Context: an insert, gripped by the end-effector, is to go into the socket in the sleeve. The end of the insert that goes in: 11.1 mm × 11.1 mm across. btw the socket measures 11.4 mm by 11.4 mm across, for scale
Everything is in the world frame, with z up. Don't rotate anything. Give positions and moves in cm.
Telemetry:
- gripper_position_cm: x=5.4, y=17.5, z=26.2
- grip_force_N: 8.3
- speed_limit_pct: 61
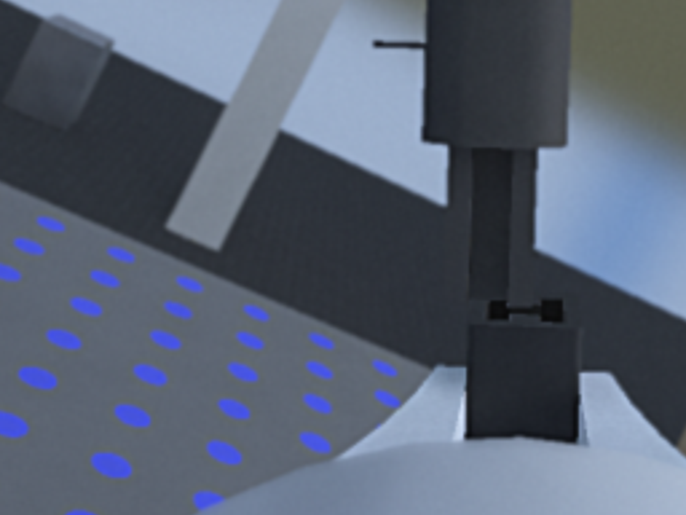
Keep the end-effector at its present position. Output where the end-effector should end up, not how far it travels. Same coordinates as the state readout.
x=5.4, y=17.5, z=26.2
